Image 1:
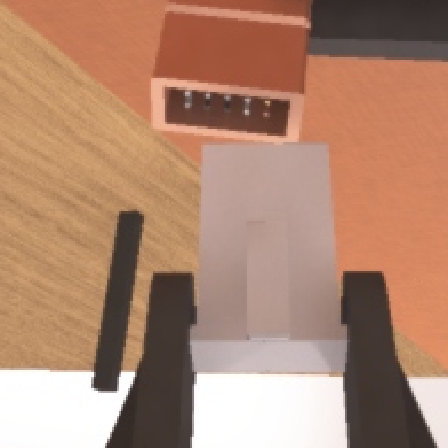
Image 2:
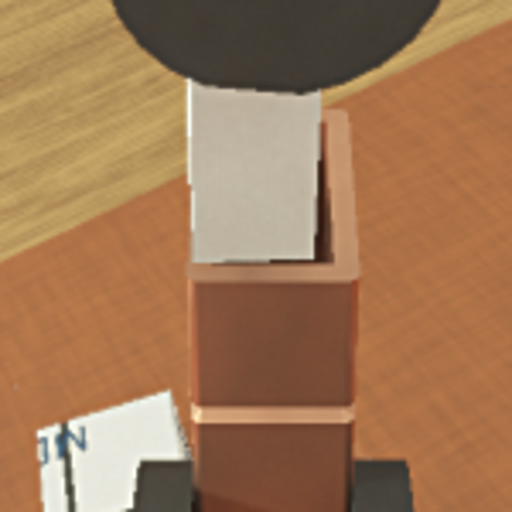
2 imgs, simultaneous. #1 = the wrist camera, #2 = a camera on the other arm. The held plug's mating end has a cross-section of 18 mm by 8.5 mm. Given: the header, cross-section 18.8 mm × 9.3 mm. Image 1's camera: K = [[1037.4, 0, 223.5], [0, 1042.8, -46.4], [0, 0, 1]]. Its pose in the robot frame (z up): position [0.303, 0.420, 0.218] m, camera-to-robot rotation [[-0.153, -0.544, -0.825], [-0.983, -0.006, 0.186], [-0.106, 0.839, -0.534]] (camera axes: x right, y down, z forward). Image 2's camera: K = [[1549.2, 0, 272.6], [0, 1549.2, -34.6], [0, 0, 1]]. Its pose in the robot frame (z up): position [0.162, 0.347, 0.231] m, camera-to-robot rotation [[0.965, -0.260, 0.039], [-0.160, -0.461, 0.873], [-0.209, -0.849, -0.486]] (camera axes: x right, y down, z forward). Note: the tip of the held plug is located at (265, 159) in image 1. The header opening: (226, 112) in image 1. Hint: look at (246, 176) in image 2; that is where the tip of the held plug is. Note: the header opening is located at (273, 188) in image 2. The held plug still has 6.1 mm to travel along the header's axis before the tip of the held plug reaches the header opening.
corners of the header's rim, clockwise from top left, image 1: (163, 86), (290, 100), (286, 137), (164, 123)
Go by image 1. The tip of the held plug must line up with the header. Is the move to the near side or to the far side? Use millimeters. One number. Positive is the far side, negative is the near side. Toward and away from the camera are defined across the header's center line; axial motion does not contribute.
-2
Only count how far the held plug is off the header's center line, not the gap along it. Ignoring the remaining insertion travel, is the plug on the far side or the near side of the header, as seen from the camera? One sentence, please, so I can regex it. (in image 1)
It is on the far side.
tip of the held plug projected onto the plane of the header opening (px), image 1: (268, 124)
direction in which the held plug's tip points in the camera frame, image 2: [-0.02, 0.82, 0.57]
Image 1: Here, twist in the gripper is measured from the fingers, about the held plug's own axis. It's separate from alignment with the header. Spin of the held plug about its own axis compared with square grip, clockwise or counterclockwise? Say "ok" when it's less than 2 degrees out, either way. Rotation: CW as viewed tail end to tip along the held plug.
ok
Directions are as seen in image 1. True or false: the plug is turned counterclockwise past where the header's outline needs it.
True
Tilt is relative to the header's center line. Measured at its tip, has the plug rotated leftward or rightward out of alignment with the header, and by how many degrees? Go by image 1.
Leftward, 6°
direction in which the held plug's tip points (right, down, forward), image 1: [0.01, -0.70, 0.71]
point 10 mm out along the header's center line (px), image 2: (273, 84)
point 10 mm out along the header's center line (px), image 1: (218, 169)
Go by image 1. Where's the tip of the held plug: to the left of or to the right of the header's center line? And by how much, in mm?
7 mm right
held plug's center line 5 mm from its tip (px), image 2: (247, 126)
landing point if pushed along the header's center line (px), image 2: (247, 240)
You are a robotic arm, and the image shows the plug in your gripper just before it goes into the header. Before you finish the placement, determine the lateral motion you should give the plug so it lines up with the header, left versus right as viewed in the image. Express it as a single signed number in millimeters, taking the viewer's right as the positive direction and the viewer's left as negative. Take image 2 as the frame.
+2 mm
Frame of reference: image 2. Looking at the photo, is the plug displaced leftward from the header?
Yes
